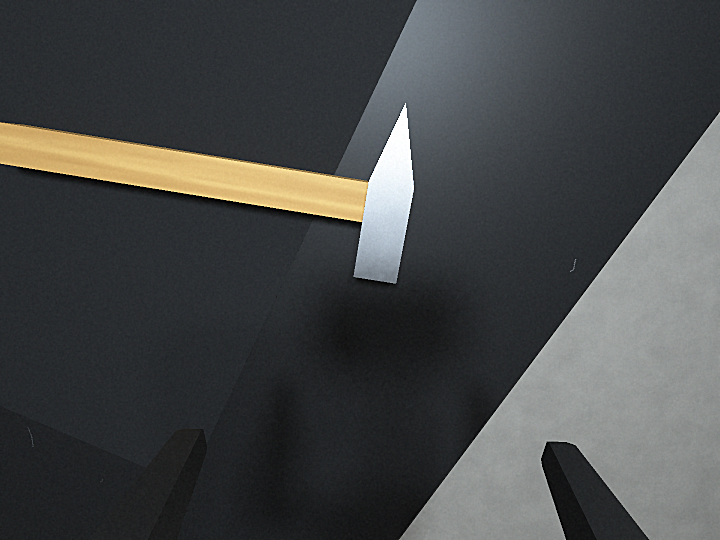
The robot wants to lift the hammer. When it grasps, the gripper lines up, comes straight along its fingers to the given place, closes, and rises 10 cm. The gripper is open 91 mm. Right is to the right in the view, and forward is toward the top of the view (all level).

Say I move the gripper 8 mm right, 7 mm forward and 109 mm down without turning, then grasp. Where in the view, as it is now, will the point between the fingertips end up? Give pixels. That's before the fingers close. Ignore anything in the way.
[388, 296]

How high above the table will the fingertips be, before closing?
8 mm

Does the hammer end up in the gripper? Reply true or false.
false
